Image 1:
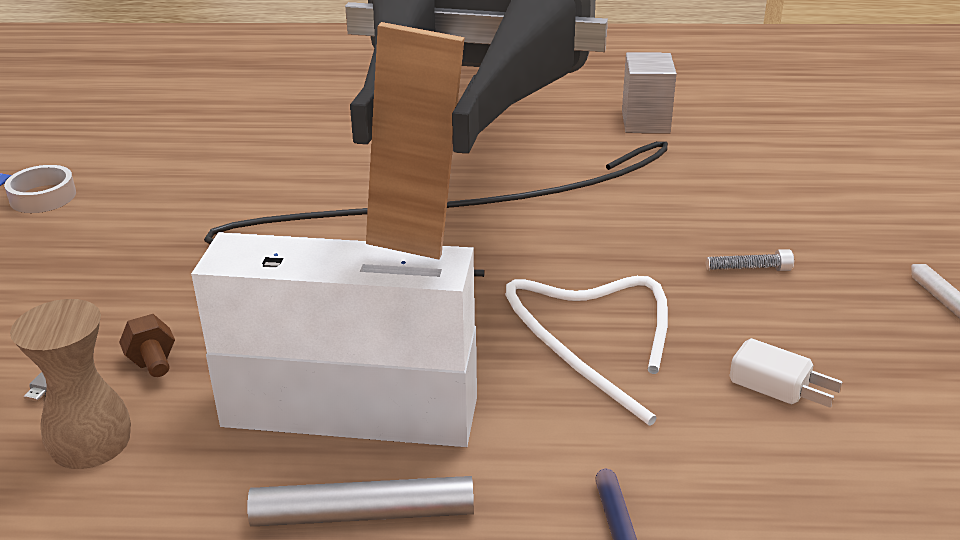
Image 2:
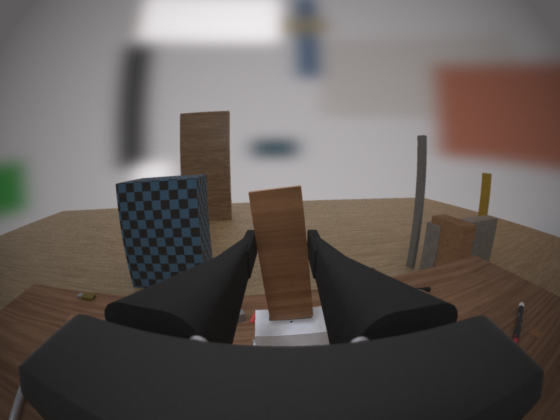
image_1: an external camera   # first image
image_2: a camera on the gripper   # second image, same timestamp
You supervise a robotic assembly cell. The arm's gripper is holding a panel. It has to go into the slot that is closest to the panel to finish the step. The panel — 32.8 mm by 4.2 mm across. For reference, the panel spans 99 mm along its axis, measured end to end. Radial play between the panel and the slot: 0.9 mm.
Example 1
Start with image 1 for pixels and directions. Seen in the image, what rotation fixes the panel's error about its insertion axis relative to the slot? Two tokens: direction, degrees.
anticlockwise 5

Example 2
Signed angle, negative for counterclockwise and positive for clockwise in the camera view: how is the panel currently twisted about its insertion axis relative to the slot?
5°

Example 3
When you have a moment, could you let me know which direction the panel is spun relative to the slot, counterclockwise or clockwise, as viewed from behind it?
Clockwise

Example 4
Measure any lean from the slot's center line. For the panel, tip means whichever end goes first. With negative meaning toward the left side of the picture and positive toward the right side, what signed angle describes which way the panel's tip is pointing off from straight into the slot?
-7°

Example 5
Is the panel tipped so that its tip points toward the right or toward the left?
Its tip points toward the left.

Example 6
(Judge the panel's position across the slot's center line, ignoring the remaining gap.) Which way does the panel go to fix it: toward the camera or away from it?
Toward the camera, 7.1 mm.

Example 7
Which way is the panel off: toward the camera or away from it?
Away from the camera, 7.1 mm.

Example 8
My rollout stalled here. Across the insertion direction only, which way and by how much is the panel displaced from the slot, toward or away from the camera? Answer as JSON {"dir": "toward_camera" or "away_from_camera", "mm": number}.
{"dir": "away_from_camera", "mm": 7.1}

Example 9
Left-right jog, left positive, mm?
1.7 mm

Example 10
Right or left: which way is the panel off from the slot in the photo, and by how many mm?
Right, 1.7 mm

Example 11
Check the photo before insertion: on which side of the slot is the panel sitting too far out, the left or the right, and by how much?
The right, 1.7 mm
